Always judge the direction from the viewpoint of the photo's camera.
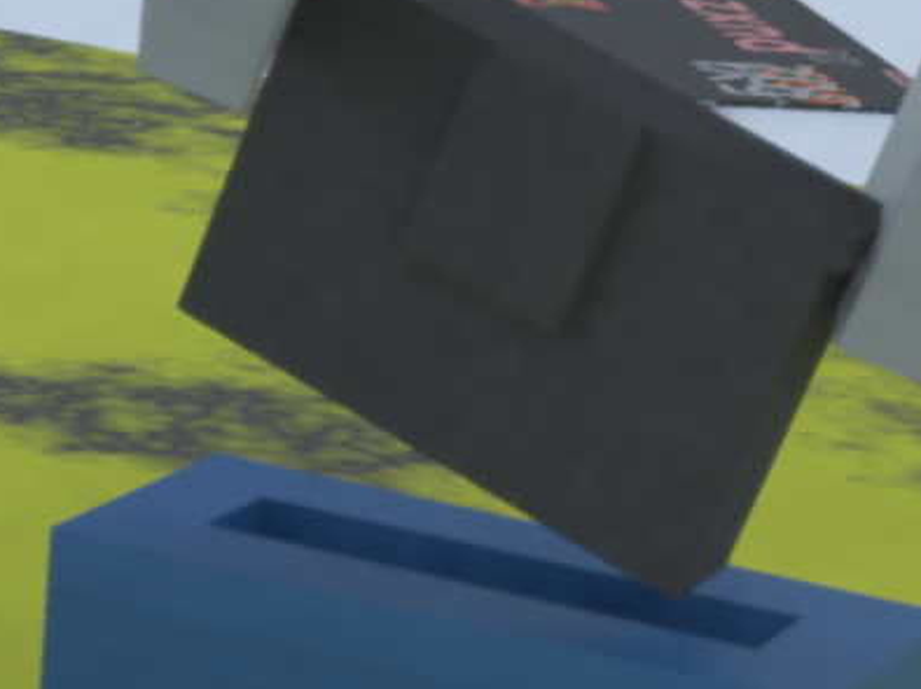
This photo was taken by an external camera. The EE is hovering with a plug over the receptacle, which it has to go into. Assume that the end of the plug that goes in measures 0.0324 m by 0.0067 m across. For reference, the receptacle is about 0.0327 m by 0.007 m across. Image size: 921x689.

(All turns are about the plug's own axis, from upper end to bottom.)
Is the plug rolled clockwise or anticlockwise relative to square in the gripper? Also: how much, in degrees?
21° clockwise
